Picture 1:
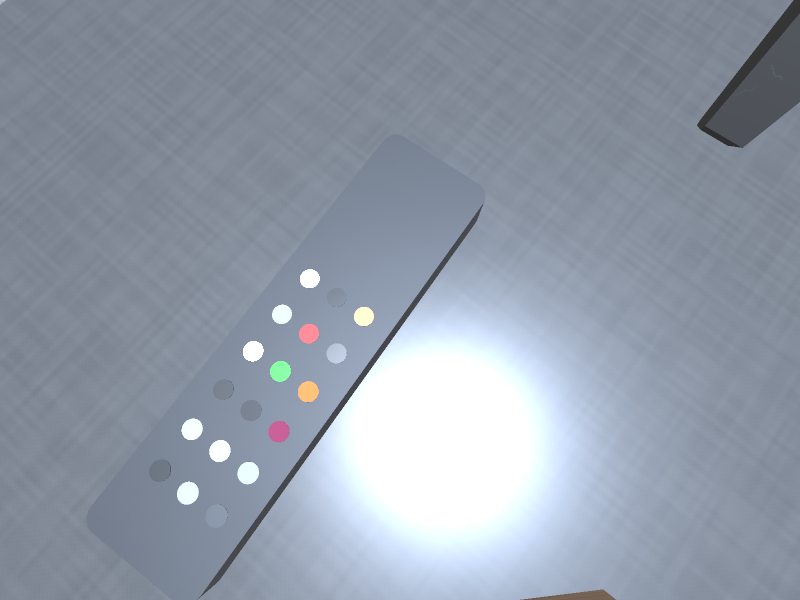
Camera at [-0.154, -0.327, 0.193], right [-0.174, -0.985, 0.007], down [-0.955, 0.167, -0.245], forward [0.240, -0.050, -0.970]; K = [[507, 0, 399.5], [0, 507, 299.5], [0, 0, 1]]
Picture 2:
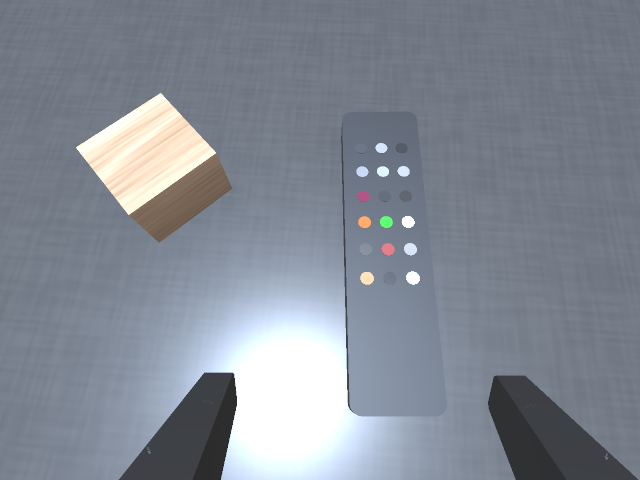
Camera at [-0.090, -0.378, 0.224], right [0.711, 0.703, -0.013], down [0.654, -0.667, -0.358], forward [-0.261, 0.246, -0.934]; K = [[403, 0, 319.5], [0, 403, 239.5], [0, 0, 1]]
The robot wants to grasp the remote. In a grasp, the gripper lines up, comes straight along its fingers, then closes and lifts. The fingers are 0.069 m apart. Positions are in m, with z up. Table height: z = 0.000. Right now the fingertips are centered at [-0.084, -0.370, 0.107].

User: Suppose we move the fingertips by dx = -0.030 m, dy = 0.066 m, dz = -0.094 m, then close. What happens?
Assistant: It's held firmly, and lifts cleanly.

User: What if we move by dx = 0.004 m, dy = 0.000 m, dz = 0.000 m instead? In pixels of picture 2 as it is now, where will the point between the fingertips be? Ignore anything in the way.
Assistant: [372, 398]

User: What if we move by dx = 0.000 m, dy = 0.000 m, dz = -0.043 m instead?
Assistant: [352, 389]

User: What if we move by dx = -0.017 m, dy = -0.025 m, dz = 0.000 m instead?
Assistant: [251, 413]

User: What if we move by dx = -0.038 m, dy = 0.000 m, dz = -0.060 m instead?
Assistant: [286, 324]
